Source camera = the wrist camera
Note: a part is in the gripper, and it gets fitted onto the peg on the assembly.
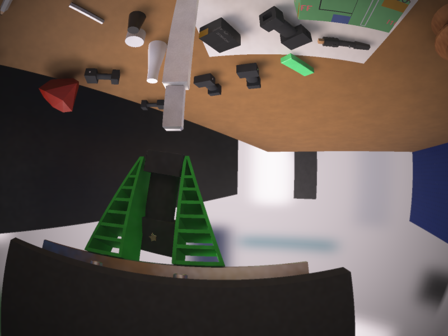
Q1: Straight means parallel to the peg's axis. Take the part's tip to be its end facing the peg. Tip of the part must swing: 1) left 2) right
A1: 1

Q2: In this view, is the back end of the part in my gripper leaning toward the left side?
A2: Yes

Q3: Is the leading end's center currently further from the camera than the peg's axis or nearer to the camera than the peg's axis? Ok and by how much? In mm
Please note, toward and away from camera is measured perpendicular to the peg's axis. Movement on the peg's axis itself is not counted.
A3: Unclear from this view: probably between 3 mm nearer and 9 mm further. I'd look again from closer, or from another side.

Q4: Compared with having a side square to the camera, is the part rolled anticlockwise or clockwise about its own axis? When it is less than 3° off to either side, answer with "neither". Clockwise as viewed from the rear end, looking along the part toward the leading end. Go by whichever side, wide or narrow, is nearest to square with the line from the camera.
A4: anticlockwise

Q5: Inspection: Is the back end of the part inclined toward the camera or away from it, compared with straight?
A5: The back end is inclined 3° toward the camera.

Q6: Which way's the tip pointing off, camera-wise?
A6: Away from the camera.
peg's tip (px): (172, 129)
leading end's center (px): (169, 154)
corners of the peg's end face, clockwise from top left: (164, 128), (179, 128), (181, 130), (166, 130)
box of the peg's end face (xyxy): [164, 128, 181, 130]
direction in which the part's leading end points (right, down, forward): [0.15, -0.98, 0.10]
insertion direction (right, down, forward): [0.02, -1.00, 0.02]
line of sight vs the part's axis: 83°
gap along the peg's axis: 13 mm
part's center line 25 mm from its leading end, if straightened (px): (168, 200)
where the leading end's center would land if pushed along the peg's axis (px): (170, 131)
